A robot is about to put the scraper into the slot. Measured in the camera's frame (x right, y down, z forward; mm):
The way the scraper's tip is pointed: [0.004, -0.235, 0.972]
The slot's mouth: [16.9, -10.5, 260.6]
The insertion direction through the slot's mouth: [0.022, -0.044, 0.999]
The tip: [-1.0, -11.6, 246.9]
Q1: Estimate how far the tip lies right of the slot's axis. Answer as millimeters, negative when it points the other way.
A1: -17.6
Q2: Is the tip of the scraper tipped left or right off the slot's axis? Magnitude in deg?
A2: left, 1 degree
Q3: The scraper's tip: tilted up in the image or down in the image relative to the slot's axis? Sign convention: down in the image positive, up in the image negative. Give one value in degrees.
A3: -11
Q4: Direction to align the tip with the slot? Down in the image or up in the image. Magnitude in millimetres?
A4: down, 1.6 mm
